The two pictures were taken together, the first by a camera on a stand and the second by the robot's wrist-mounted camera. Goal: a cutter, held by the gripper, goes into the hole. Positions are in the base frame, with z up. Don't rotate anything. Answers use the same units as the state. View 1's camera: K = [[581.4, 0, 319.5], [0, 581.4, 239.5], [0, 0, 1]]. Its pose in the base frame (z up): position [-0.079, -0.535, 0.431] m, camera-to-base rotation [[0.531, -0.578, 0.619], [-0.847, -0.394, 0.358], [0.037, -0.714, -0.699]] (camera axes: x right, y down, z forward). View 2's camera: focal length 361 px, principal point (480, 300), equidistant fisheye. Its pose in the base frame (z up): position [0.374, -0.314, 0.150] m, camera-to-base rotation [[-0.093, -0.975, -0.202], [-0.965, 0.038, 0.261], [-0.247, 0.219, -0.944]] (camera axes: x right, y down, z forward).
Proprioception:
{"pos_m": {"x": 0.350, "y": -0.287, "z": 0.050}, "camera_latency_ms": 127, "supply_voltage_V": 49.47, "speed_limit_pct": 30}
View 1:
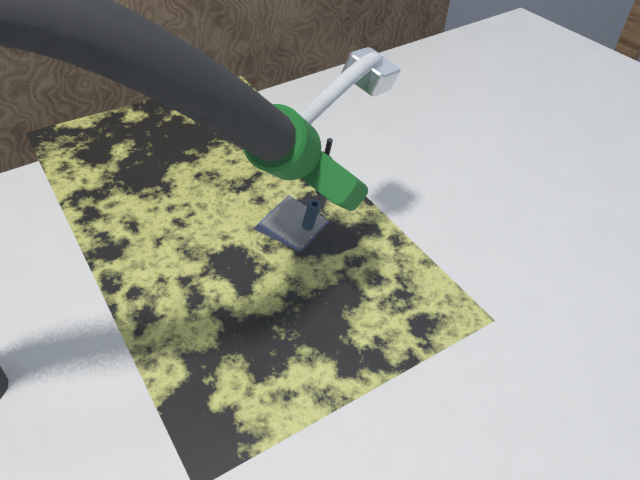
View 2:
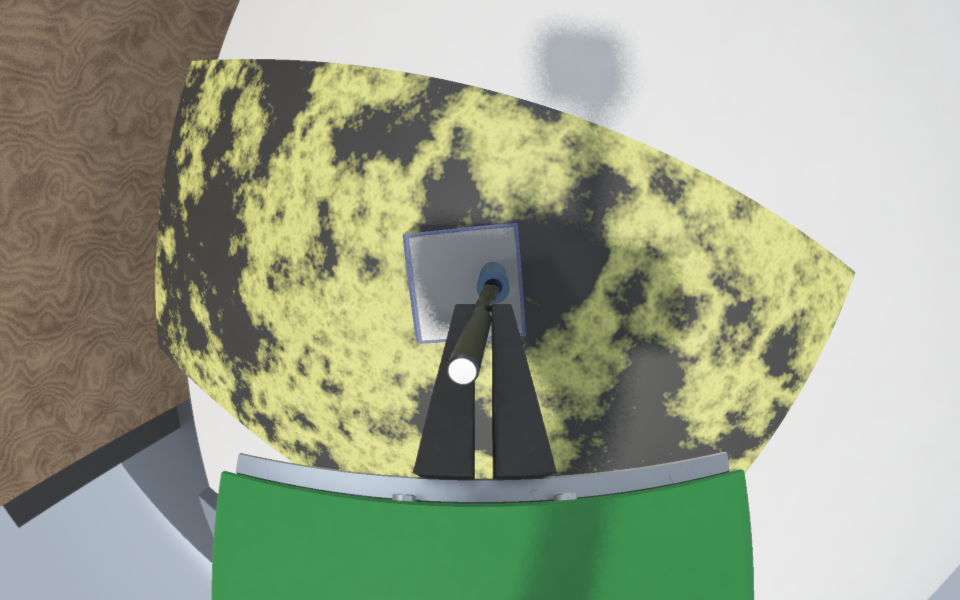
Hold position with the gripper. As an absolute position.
{"x": 0.350, "y": -0.287, "z": 0.050}
